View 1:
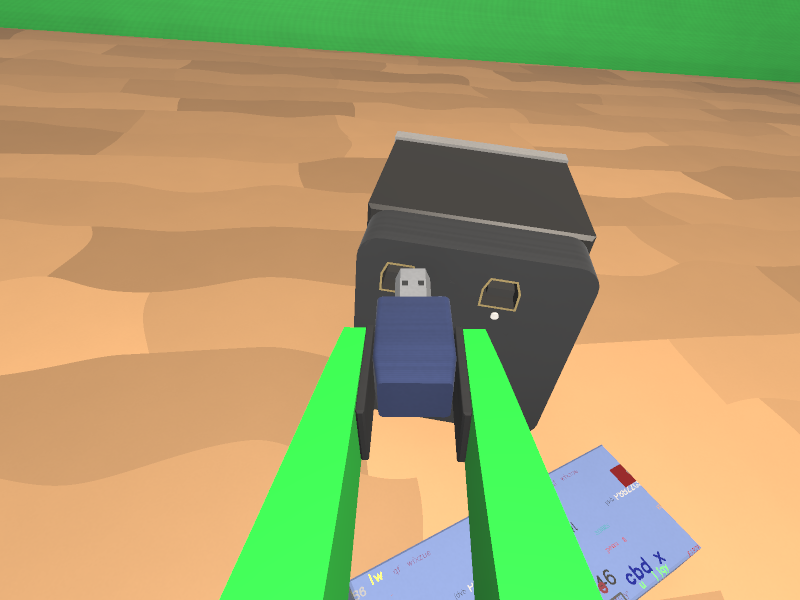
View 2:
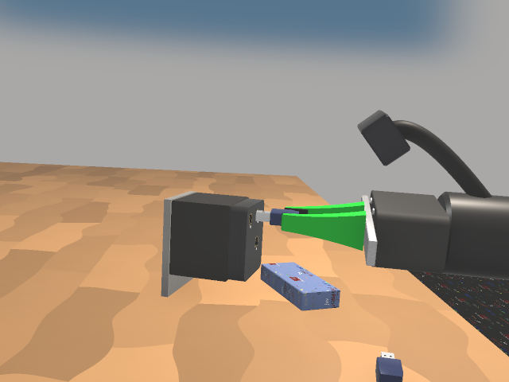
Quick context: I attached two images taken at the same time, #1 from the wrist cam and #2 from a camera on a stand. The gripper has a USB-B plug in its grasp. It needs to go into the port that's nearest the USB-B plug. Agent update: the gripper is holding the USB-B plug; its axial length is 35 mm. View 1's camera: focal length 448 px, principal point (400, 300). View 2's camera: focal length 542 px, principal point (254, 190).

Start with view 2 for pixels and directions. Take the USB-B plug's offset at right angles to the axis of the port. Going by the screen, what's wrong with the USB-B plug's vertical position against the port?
It's high
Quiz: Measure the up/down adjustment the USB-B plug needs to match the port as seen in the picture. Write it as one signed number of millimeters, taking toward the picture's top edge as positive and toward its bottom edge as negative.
-3.4 mm
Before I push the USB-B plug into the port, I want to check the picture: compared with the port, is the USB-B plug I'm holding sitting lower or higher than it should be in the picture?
higher
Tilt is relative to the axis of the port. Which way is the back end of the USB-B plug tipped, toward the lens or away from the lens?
Away from the lens
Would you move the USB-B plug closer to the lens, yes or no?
Yes
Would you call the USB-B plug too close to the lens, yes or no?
No
